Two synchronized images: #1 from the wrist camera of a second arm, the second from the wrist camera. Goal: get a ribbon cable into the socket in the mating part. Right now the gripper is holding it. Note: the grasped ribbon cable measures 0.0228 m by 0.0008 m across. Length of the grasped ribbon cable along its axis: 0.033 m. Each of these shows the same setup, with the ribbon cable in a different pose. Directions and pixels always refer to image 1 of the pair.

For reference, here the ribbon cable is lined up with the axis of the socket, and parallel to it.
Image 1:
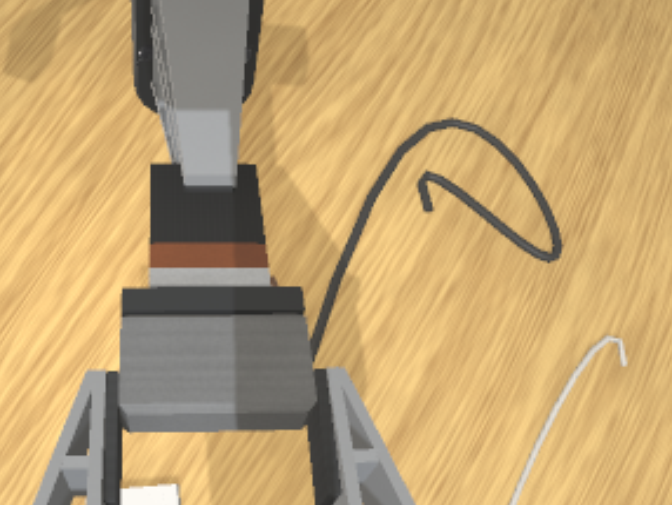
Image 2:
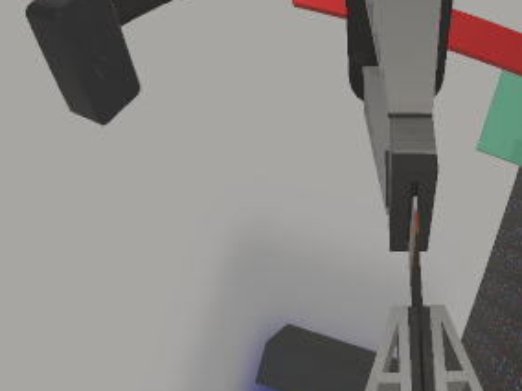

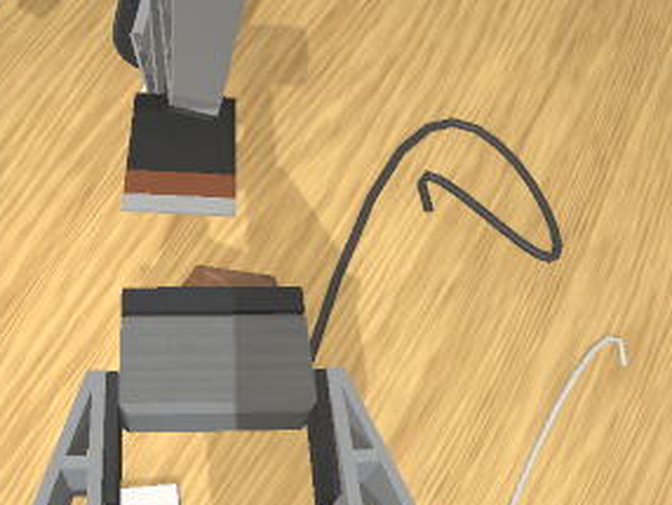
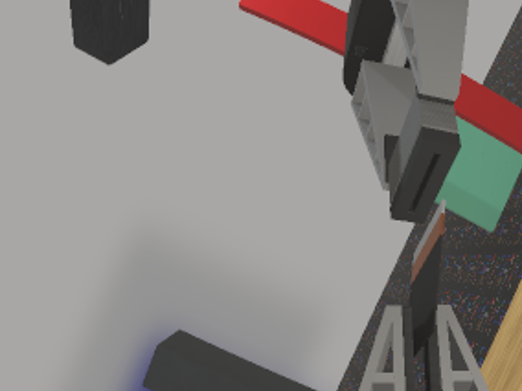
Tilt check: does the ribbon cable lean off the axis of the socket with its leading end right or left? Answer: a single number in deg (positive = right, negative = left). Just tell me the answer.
-4
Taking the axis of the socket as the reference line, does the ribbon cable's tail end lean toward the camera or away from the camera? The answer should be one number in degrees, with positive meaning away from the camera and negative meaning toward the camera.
-8
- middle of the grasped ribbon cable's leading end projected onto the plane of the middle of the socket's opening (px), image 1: [180, 297]
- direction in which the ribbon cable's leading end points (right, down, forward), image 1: [-0.03, 0.93, -0.36]

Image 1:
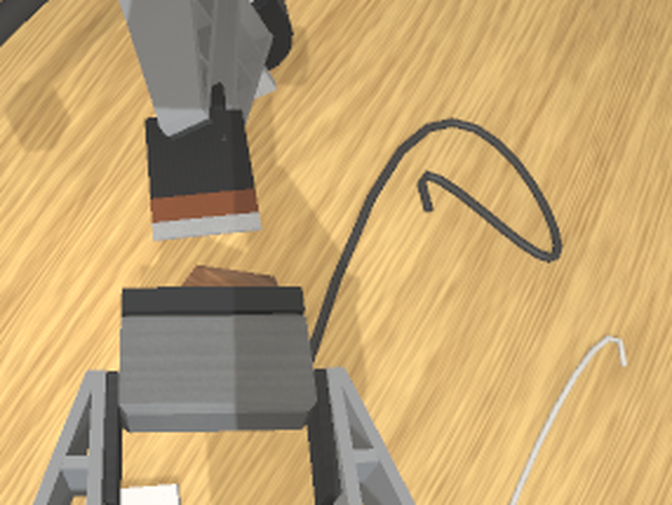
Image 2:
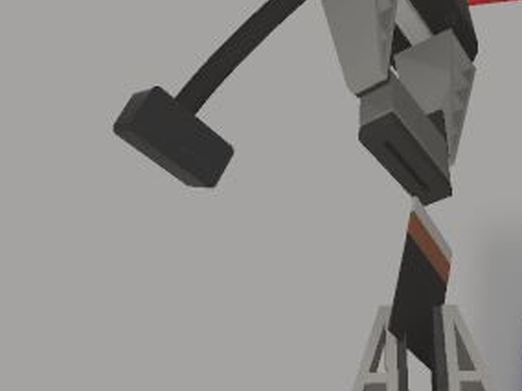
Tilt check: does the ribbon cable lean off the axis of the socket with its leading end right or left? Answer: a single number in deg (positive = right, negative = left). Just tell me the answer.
3
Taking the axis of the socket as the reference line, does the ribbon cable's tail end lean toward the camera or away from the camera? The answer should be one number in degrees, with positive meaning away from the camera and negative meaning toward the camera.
-11
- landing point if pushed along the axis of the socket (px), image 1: [212, 319]
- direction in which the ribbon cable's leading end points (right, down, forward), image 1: [0.10, 0.95, -0.30]
